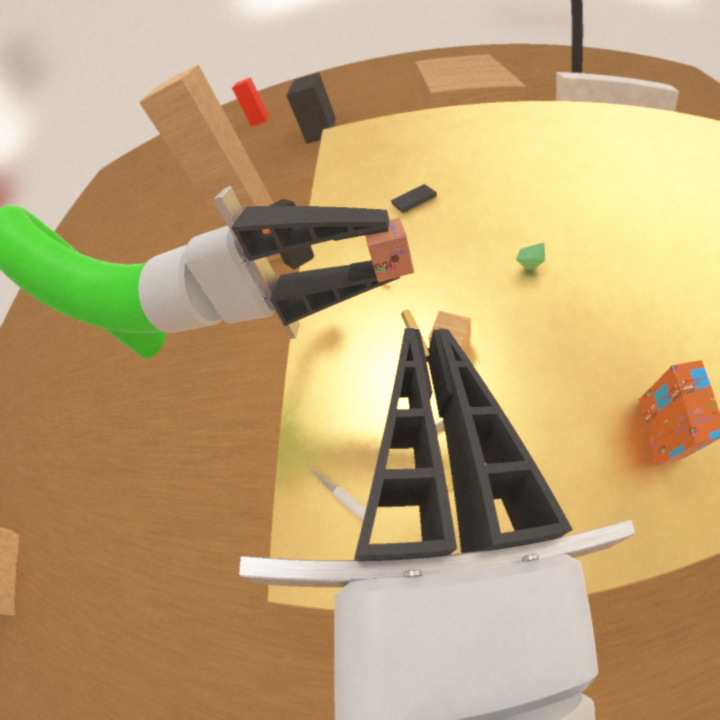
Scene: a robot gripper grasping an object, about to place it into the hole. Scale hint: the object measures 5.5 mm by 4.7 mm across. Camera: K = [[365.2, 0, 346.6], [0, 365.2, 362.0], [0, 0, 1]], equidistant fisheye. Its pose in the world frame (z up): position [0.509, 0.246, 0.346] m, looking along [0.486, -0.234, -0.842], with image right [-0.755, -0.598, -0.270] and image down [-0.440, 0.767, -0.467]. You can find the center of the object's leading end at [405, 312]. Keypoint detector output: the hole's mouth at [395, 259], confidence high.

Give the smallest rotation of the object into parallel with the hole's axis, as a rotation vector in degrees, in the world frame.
[-1, 1, -7]
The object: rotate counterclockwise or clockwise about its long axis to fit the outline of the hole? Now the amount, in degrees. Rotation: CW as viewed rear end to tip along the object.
Hard to tell from this view: somewhere between 2° clockwise and 29° counterclockwise. I'd look again from closer, or from another side.
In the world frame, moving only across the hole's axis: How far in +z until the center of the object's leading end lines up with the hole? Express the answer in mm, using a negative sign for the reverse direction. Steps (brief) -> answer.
Move right ≈ 2.3 mm, along [-0.70, -0.71, 0.02]
Move away from the camera ≈ 0.4 mm, along [-0.17, 0.13, -0.98]
z: 2.3 × 0.02 + 0.4 × -0.98 = -0.3 mm
Answer: -0.3
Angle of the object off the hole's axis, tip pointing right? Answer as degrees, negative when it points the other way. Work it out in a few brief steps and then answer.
Tip at [405, 312]
30 mm back along its center line: [425, 356]
If it were straight, that would be at [417, 358]
The difference has a component of 8.3 px right
At about 2.35 px/mm, that's 8.3 / 2.35 = 3.5 mm
Its rear end leans asin(3.5 / 30) = 7° that way, so its tip points left
Answer: -7
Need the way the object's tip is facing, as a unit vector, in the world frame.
[0.77, -0.60, -0.21]
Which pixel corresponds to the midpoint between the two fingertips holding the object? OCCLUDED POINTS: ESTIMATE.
[423, 342]
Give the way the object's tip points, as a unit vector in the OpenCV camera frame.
[-0.16, -0.71, 0.69]
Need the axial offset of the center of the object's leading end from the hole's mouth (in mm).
48.8 mm
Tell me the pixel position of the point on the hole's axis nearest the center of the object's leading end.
[410, 312]
